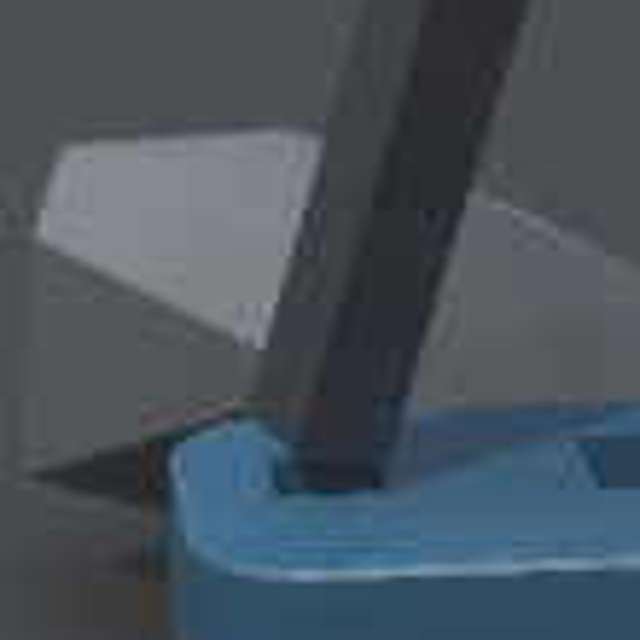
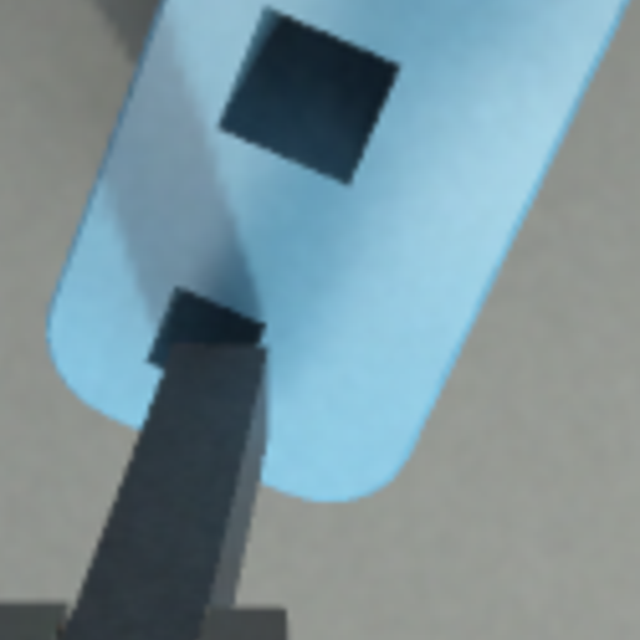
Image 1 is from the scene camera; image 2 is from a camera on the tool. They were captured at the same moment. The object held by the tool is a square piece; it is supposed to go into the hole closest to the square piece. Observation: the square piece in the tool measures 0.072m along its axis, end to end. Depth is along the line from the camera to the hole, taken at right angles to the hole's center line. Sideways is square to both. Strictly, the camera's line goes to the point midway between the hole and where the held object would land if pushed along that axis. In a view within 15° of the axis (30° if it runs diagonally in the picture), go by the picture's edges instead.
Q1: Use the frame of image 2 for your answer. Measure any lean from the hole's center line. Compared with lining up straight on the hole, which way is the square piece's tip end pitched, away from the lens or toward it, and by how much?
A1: Away from the lens, 15.9°

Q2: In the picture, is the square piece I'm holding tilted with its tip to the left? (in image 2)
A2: Yes

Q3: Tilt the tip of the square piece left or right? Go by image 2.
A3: Right

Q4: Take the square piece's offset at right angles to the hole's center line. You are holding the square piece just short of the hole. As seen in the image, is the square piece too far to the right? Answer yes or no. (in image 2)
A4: Yes

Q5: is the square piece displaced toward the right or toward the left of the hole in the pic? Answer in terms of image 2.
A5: toward the right

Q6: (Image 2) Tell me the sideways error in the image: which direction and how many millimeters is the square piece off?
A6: Right, 2.7 mm

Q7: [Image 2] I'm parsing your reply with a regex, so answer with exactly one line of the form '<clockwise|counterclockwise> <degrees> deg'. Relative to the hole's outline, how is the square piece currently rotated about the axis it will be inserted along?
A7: counterclockwise 21.7 deg

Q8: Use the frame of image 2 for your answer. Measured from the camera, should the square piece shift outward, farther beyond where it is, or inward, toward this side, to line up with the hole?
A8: Inward

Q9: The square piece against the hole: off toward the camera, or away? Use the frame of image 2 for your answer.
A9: away

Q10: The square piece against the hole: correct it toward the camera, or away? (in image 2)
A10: toward the camera
